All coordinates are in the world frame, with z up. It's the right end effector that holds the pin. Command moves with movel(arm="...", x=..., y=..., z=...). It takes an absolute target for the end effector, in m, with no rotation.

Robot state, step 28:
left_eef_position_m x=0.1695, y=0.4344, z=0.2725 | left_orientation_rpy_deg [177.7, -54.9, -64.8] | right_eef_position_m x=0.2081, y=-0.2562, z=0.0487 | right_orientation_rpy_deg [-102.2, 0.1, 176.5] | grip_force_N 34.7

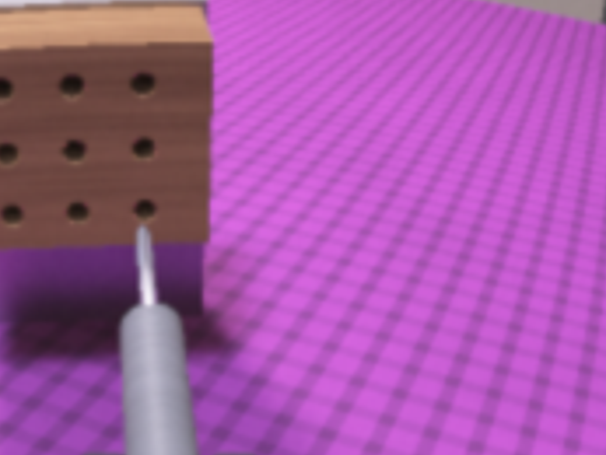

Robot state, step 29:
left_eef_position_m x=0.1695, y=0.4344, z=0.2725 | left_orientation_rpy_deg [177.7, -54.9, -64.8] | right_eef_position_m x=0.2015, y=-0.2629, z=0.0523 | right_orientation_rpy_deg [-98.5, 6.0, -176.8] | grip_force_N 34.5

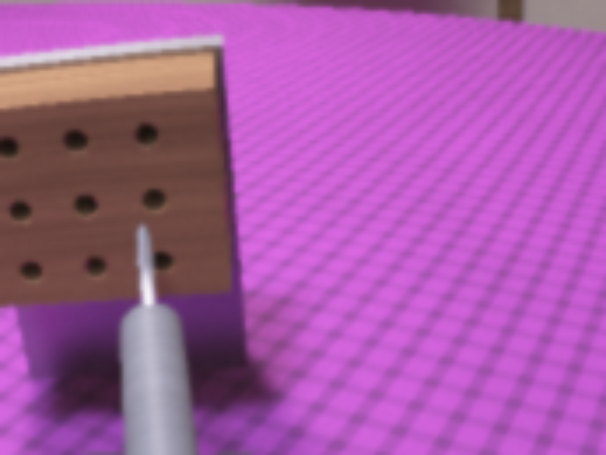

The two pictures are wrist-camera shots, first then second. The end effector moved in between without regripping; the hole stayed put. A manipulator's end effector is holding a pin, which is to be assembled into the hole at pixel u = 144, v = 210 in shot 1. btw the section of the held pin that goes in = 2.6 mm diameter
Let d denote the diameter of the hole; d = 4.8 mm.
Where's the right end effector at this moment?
x=0.2015, y=-0.2629, z=0.0523
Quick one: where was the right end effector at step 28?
x=0.2081, y=-0.2562, z=0.0487
